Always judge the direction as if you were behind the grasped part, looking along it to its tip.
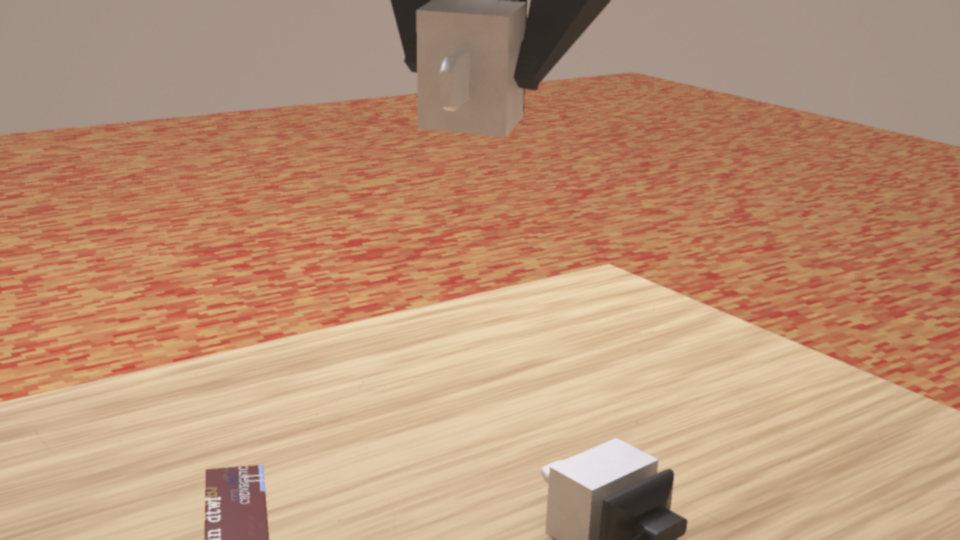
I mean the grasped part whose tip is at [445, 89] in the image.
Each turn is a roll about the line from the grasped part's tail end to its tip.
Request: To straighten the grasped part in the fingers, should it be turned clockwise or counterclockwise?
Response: Counterclockwise

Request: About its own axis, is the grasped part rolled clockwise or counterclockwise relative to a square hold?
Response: Clockwise
